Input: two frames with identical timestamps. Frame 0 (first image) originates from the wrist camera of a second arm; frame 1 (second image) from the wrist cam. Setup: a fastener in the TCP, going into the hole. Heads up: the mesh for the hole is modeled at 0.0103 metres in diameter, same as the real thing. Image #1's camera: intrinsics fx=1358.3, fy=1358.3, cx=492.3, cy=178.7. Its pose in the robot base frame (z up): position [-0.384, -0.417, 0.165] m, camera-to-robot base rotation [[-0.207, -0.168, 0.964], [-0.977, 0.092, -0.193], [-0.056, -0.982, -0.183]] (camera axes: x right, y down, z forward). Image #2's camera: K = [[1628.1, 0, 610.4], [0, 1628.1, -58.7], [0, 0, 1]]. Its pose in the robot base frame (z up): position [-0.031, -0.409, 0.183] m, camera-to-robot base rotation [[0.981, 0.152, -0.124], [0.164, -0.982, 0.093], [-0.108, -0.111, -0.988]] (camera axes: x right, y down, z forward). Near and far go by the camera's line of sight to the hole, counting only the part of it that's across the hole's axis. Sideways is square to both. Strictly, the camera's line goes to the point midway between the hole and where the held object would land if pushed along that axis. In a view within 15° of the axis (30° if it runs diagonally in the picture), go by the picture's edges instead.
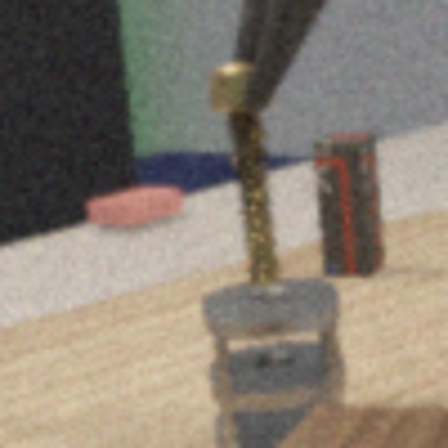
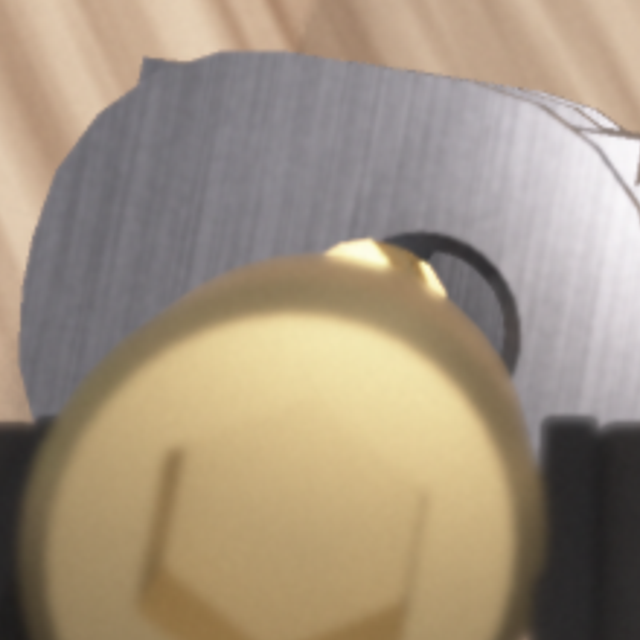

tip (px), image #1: (265, 285)
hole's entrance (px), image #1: (269, 293)
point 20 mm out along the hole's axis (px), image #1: (262, 214)
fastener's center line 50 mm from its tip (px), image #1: (240, 84)
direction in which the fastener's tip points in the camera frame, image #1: [0.13, 0.99, -0.01]
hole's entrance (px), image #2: (420, 334)
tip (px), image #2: (368, 320)
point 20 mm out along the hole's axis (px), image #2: (333, 384)
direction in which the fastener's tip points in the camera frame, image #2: [-0.10, 0.11, 0.99]
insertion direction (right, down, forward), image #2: [0.11, 0.11, 0.99]
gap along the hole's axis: 2.7 mm
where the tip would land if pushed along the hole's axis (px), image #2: (379, 315)
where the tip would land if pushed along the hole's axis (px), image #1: (266, 296)
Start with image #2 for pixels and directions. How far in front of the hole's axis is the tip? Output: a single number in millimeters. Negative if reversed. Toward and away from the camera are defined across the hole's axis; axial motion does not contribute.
-1.9
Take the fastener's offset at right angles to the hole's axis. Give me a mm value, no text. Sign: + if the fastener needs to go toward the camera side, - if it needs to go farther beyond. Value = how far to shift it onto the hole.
1.9
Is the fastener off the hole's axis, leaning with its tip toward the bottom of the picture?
no
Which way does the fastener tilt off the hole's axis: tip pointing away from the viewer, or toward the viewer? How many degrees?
away, 11°
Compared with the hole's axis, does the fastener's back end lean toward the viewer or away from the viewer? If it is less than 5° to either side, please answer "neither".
toward
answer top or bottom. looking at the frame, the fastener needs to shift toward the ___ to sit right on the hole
bottom
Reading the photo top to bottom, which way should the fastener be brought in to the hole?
Toward the bottom
